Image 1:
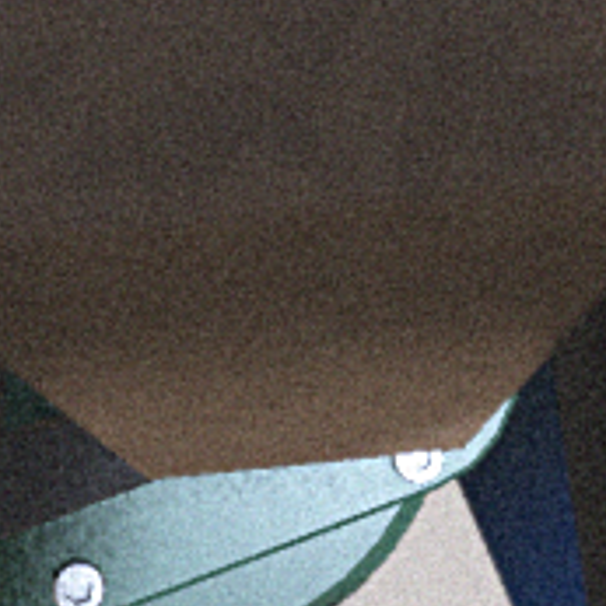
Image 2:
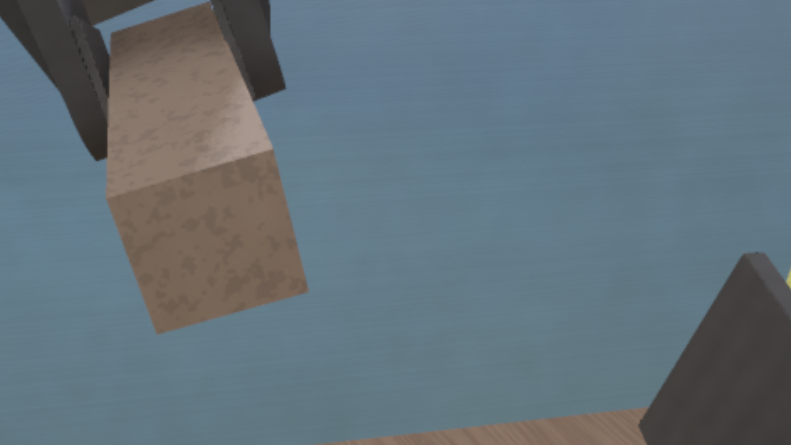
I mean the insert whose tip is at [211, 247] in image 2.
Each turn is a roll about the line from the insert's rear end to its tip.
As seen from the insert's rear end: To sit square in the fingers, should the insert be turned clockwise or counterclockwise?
clockwise
